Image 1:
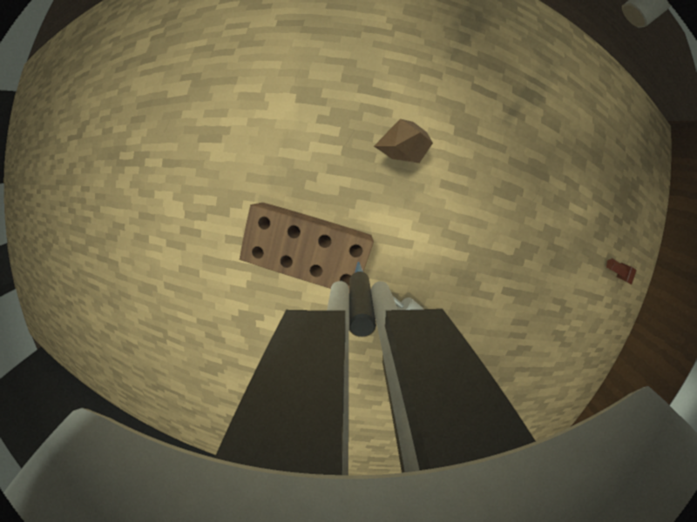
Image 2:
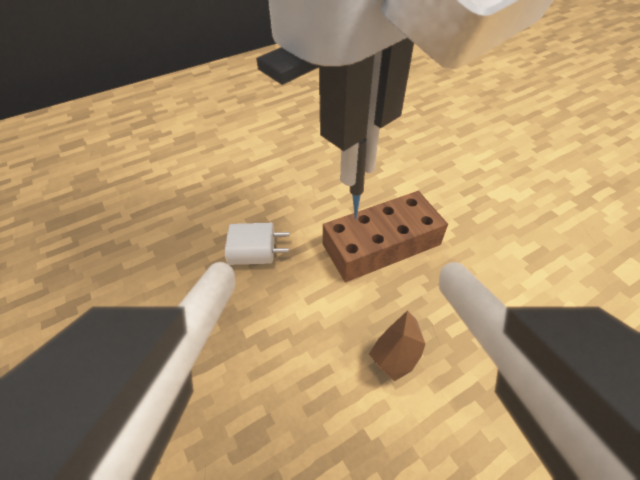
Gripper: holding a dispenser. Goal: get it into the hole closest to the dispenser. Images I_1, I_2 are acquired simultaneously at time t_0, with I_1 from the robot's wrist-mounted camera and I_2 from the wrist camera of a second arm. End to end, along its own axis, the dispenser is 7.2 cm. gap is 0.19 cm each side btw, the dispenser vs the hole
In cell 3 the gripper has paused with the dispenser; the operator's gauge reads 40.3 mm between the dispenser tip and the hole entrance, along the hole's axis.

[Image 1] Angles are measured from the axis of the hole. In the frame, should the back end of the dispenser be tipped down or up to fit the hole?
up

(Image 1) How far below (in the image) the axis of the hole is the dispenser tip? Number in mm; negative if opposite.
-2

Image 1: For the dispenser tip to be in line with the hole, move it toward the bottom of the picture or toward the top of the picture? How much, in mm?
Down, 2 mm

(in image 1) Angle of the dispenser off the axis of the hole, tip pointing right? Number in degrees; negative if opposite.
0

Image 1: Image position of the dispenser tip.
(358, 262)

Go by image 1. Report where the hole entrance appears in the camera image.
(355, 250)

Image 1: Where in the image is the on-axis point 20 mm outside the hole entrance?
(356, 257)

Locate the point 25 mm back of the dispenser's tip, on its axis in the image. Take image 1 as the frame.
(359, 277)

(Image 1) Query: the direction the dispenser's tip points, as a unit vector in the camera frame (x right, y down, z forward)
[0.02, -0.33, 0.94]

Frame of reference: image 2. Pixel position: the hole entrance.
(352, 248)

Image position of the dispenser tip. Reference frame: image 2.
(355, 218)

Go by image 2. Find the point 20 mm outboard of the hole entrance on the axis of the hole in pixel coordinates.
(353, 233)

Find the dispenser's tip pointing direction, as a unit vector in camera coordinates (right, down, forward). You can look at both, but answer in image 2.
[0.04, 0.65, 0.76]

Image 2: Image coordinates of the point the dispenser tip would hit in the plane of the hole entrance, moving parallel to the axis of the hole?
(352, 251)

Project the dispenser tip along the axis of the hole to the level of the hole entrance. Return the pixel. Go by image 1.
(357, 247)
